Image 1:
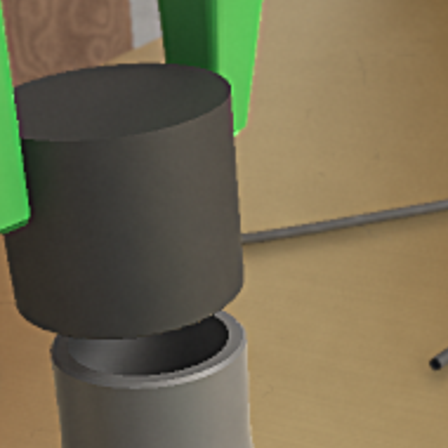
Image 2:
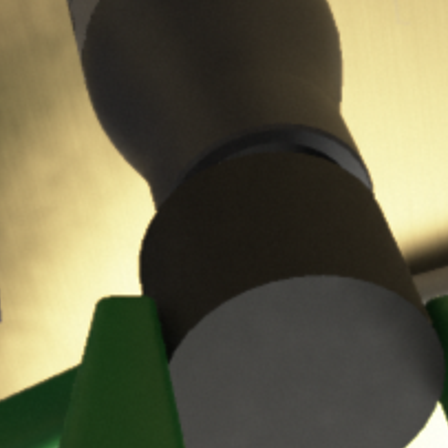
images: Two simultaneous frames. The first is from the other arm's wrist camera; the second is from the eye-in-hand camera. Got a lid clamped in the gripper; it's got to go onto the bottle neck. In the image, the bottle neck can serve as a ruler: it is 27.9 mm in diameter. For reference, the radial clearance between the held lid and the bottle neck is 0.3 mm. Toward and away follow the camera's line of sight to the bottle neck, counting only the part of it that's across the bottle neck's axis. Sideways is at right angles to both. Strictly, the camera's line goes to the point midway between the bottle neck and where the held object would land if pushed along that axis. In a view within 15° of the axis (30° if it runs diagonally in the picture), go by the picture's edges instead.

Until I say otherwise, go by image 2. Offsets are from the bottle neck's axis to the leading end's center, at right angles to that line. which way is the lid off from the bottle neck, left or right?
left
